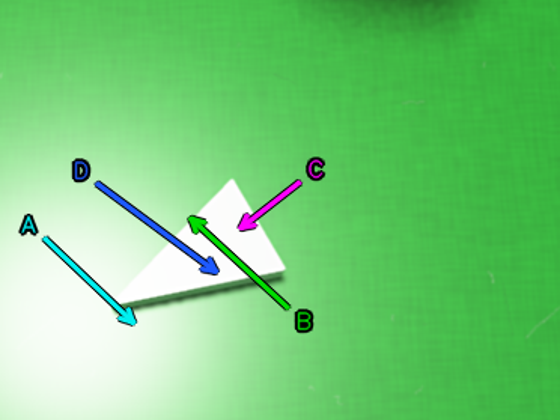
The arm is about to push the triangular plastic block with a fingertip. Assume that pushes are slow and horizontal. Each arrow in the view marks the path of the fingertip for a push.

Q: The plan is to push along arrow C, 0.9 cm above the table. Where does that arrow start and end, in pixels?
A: From (299, 182) to (241, 227)

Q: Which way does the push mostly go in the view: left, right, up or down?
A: left

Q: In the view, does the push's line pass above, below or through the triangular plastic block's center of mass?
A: Through it

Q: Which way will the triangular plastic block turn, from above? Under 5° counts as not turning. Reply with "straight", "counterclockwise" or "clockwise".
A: straight
